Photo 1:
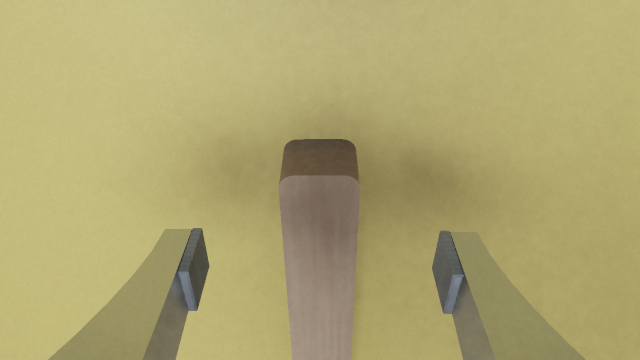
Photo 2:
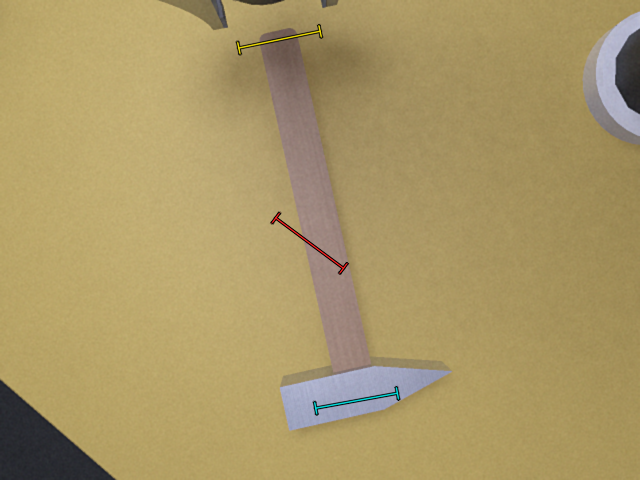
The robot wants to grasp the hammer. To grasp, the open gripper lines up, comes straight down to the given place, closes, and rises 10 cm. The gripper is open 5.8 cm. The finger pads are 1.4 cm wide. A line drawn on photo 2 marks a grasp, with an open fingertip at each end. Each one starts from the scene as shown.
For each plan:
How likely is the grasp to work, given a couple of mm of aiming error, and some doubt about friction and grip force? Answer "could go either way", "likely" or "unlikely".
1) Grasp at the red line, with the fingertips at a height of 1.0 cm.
unlikely
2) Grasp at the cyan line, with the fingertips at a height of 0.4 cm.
unlikely
